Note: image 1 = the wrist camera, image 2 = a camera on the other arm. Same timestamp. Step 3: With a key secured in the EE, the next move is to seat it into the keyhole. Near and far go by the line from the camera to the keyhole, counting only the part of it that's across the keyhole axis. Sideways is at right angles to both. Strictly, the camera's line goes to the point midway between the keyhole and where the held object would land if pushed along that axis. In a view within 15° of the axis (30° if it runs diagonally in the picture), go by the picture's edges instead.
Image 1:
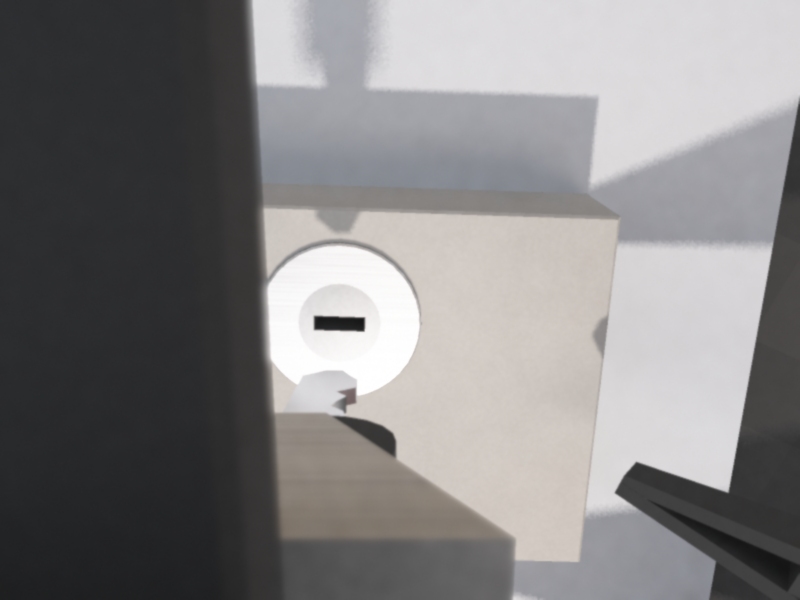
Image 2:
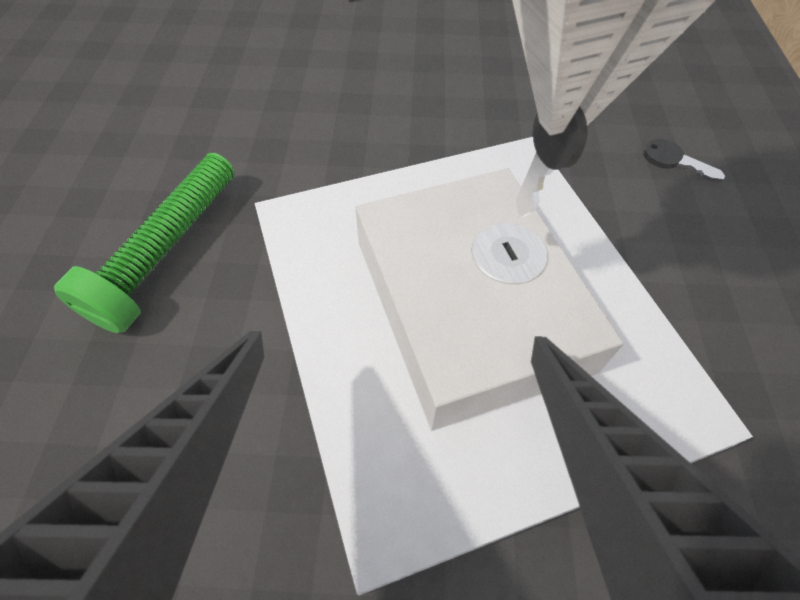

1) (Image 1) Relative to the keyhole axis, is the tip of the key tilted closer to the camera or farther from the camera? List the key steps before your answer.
If it were straight, the key would be seen about 23° from end-on
It's seen about 16° from end-on
Its tail end leans 23 - 16 = 7° closer to the camera, so its tip points farther from the camera
=> farther
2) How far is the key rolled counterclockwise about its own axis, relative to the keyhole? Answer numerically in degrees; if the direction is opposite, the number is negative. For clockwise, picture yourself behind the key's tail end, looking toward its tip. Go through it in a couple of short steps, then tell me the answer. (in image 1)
Across its tip, its midline runs from (325,377) to (343,377)
Matched to the keyhole, that would run from (325,376) to (343,377)
So it's rolled about 2° counterclockwise
=> 2
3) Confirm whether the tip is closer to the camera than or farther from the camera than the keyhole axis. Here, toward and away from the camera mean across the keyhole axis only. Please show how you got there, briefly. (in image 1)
Image 1: tip at (334,377), keyhole at (339,323)
Image 2: tip at (521,214), keyhole at (510,251)
Let g be the gap along the axis, d the offset away from image 1's camera, and s the offset to the right in image 1
s ≈ 1.1 mm
In image 1 it looks 7.8 mm out along the axis: 0.33 g + 0.94 d - 0.01 s = 7.8
In image 2 it looks 13.1 mm out along the axis: 0.64 g - 0.36 d - 0.68 s = 13.1
Solving: g = 22.0 mm, d = 0.6 mm
=> farther
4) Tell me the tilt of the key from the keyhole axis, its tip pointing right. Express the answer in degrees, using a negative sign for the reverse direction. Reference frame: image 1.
2
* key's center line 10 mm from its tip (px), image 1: (327,396)
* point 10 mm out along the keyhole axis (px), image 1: (334,343)
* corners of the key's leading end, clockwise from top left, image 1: (325,369), (343,369), (343,384), (325,384)
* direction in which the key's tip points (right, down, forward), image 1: [0.01, -0.17, 0.99]
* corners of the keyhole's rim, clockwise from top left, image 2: (501,243), (508,241), (518,259), (511,261)
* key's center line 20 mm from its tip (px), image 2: (542,167)
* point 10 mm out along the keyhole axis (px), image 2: (515,234)
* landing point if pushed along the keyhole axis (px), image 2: (509,253)
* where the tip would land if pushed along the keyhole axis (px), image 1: (345,328)
